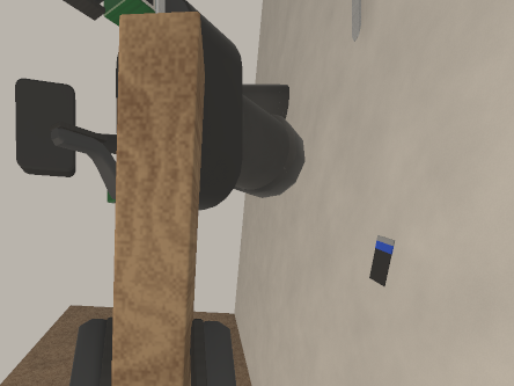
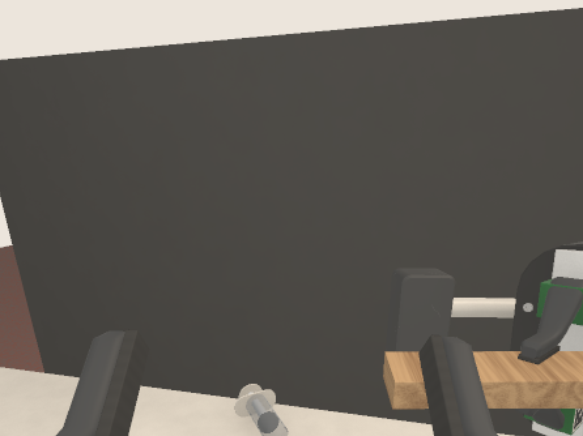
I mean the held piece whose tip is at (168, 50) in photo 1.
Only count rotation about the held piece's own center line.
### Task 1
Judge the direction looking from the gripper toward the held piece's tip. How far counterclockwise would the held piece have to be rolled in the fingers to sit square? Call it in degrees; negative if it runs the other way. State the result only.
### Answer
-10
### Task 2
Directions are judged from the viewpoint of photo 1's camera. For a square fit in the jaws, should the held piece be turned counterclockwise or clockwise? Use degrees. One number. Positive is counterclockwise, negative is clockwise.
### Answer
-10
